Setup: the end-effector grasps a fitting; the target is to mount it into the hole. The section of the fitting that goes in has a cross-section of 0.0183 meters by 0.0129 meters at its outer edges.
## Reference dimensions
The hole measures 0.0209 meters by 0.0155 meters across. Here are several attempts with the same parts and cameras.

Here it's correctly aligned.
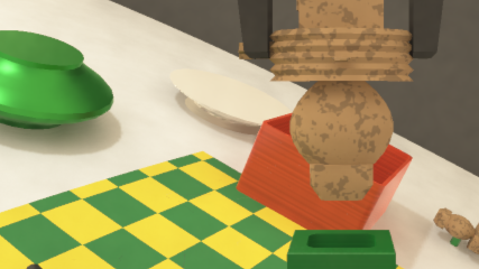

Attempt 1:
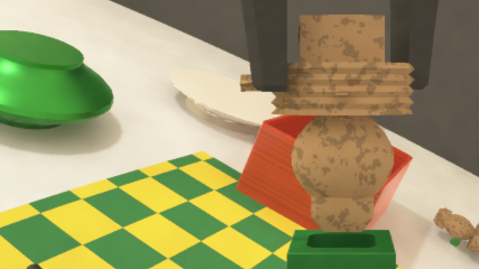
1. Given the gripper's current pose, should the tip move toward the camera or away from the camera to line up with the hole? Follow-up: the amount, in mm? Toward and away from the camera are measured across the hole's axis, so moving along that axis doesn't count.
away, 0.2 mm
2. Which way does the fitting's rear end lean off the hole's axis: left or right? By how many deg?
0°
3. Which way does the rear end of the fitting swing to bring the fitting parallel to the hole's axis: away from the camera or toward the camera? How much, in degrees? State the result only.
0°
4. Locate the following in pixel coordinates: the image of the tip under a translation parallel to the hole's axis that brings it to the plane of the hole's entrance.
[342, 240]
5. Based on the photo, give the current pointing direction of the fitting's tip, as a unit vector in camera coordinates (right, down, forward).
[0.00, 0.96, 0.28]

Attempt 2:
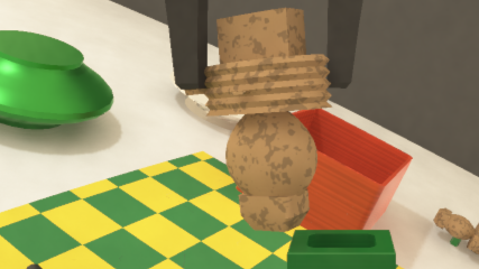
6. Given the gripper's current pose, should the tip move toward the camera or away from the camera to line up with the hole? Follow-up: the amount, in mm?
away, 1.8 mm
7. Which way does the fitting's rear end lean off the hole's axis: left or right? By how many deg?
left, 4°
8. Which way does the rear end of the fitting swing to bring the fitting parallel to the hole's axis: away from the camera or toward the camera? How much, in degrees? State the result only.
toward, 1°
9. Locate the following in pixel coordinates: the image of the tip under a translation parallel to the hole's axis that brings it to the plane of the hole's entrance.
[276, 243]
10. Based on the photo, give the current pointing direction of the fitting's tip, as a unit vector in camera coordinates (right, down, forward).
[0.06, 0.96, 0.27]

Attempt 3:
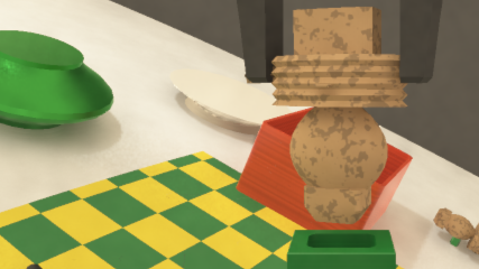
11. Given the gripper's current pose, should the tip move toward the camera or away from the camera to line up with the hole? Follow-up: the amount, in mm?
toward, 1.6 mm
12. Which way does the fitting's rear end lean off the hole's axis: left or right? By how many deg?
0°
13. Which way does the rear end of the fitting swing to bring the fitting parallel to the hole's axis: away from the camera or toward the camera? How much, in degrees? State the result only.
0°
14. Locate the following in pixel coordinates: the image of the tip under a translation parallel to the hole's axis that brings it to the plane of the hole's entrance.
[338, 238]
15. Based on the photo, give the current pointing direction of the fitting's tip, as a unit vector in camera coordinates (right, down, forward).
[0.00, 0.96, 0.28]
